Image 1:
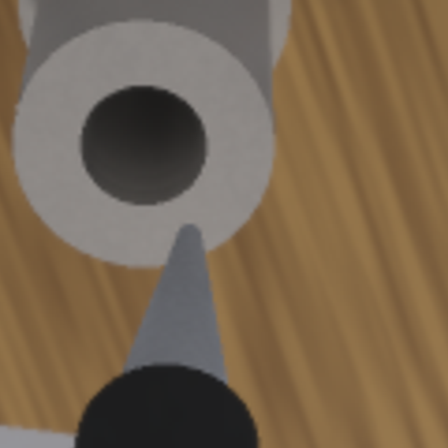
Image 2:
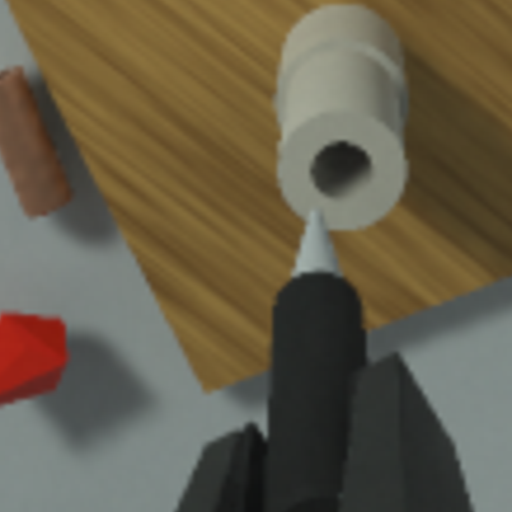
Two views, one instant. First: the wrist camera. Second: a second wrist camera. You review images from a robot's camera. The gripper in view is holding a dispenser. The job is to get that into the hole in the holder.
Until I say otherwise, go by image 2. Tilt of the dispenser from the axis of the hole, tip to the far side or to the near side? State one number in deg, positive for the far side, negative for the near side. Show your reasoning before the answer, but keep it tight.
Tip at [316, 213]
50 mm back along its center line: [318, 346]
If it were straight, that would be at [310, 350]
The difference has a component of 4.5 px to the near side
At about 6.87 px/mm, that's 4.5 / 6.87 = 0.7 mm
Its back end leans asin(0.7 / 50) = 1° that way, so its tip points to the far side
Final answer: 1

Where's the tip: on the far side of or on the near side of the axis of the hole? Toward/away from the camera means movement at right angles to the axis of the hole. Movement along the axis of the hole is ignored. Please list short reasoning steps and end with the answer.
Image 2: tip at [316, 213], hole at [341, 171]
Image 1: tip at [189, 235], hole at [143, 146]
Let g be the gap along the axis, d the offset away from image 2's camera, and s the offset to the right in image 2
s ≈ -4.1 mm
In image 2 it looks 6.8 mm out along the axis: 0.33 g + 0.94 d + 0.02 s = 6.8
In image 1 it looks 6.7 mm out along the axis: 0.34 g - 0.83 d - 0.44 s = 6.7
Solving: g = 17.4 mm, d = 1.2 mm
Final answer: far side

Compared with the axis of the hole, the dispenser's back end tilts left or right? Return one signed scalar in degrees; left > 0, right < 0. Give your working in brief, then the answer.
Tip at [316, 213]
50 mm back along its center line: [318, 346]
If it were straight, that would be at [310, 350]
The difference has a component of 8.0 px right
At about 7.64 px/mm, that's 8.0 / 7.64 = 1.0 mm
Its back end leans asin(1.0 / 50) = 1° that way, so its tip points left
Final answer: -1
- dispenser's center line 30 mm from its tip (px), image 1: [173, 391]
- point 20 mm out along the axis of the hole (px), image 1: [136, 233]
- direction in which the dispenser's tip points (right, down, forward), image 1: [-0.02, -0.42, 0.91]
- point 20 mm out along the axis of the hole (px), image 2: [341, 213]
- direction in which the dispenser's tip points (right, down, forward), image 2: [-0.09, -0.41, 0.91]
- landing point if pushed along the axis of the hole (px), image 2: [317, 177]
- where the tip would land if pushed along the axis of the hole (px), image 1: [192, 159]
